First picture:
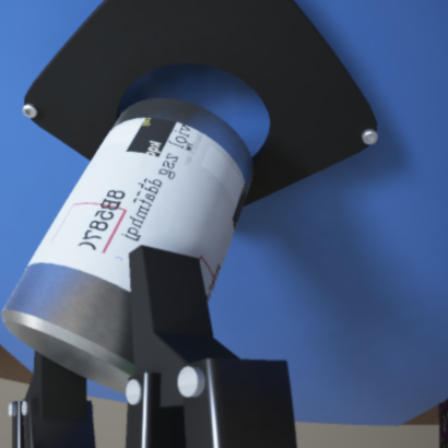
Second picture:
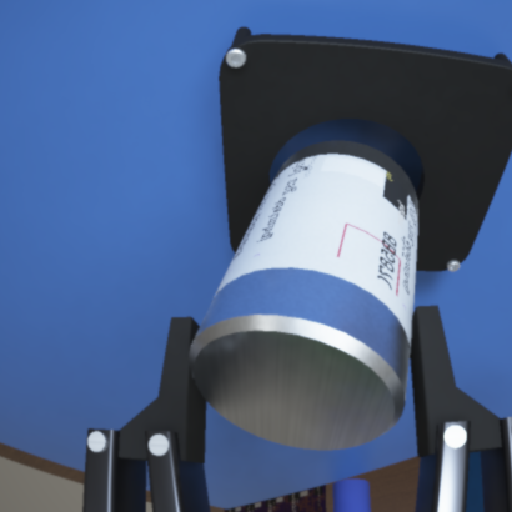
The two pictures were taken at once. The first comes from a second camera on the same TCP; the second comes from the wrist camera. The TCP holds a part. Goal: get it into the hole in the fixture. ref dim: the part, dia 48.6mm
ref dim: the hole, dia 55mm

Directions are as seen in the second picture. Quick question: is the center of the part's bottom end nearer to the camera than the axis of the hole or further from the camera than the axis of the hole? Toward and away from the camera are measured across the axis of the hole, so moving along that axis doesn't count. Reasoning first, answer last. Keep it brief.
The second picture: leading end at (344, 204), hole at (347, 185)
The first picture: leading end at (183, 152), hole at (192, 130)
Let g be the gap along the axis, d the offset away from the second picture's camera, and s the offset to the right in the second picture
s ≈ -1.5 mm
In the second picture it looks 6.0 mm out along the axis: 0.63 g + 0.78 d + 0.01 s = 6.0
In the first picture it looks -2.1 mm across the axis (right is positive): 0.87 d + 0.5 s = -2.1
Solving: g = 11.5 mm, d = -1.6 mm
=> nearer
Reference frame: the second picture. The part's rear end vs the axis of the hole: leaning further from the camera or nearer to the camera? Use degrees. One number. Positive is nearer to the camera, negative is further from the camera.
9
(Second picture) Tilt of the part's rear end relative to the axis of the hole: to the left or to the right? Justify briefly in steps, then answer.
Leading end at (344, 204)
50 mm back along its center line: (315, 312)
If it were straight, that would be at (355, 330)
The difference has a component of 37.6 px to the left
At about 3.9 px/mm, that's 37.6 / 3.9 = 9.6 mm
Its rear end leans asin(9.6 / 50) = 11° that way, so its leading end points to the right
=> left
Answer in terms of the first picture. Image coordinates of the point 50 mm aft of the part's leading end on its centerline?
(122, 278)
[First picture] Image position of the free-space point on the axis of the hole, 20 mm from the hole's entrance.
(188, 169)
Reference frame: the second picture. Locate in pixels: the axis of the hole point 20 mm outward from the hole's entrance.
(351, 224)
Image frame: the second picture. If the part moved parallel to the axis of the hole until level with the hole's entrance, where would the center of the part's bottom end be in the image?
(342, 182)
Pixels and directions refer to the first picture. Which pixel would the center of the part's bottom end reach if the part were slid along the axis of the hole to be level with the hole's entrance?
(186, 130)
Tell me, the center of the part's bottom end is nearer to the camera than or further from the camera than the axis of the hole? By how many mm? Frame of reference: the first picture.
further, 0.6 mm
